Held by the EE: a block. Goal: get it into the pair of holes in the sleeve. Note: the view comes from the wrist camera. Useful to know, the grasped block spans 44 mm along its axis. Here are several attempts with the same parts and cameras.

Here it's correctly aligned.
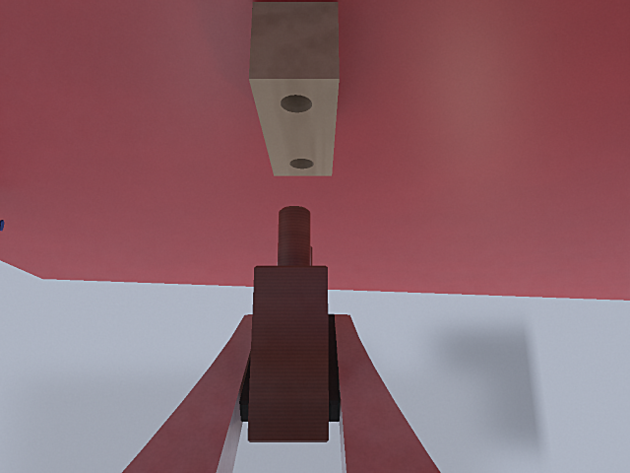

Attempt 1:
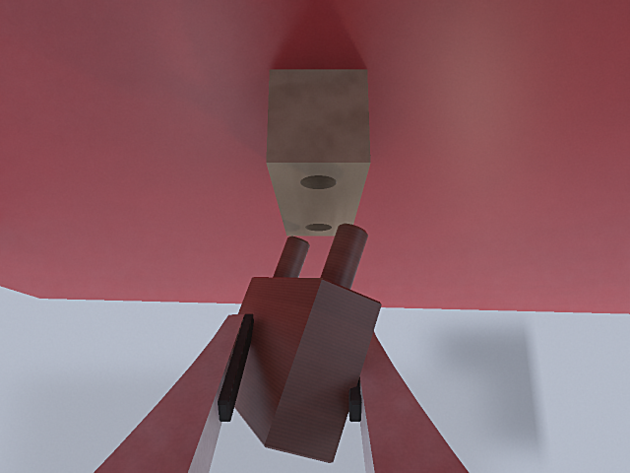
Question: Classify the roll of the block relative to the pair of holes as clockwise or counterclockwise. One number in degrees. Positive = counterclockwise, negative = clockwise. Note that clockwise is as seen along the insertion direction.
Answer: -25

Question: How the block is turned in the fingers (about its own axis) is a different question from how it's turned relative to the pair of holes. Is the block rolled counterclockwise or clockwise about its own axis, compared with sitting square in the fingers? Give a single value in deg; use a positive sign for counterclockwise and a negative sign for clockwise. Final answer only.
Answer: -25

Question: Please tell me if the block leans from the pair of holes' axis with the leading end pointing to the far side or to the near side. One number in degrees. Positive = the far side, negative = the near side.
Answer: -1

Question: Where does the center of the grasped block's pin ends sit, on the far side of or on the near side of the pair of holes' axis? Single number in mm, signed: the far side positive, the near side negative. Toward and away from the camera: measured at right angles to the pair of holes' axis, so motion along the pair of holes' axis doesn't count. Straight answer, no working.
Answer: +6

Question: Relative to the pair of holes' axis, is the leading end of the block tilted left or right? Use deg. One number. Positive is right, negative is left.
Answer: +19
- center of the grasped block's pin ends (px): (322, 235)
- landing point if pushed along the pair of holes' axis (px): (322, 216)
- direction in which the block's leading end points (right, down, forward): [0.33, -0.92, 0.23]
